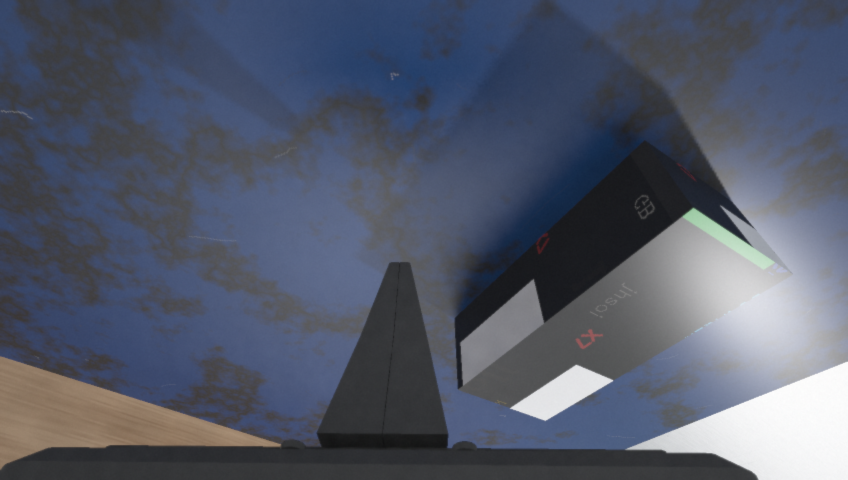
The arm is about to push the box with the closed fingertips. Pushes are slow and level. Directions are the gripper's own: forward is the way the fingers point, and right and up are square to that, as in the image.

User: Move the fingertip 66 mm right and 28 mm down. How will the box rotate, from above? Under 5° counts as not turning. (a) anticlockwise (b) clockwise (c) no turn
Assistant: c

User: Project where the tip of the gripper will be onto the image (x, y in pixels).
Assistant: (576, 319)

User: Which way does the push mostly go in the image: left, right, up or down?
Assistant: right

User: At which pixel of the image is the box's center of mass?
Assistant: (587, 301)
